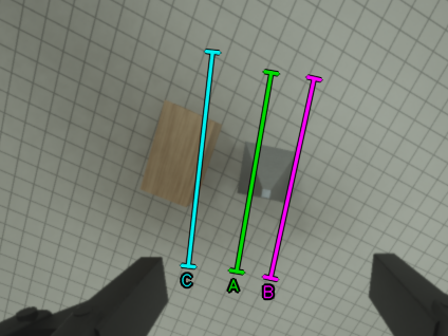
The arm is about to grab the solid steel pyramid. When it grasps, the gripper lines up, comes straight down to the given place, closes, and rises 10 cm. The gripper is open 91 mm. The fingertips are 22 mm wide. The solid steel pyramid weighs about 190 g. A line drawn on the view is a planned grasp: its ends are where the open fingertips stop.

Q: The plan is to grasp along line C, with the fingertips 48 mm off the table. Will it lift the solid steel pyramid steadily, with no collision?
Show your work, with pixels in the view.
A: Open fingertips: [188, 266] and [212, 52]
Way in: clear.
Between the pads: nothing. They close 13 mm to the side of it.
Answer: No.
